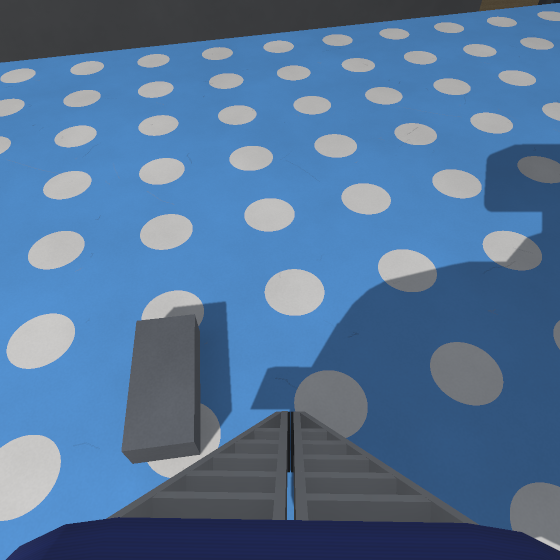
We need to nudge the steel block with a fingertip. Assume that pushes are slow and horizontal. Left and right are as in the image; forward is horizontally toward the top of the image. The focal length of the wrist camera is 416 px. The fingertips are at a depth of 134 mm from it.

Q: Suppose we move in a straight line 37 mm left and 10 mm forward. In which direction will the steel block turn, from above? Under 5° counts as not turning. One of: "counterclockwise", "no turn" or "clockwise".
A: clockwise
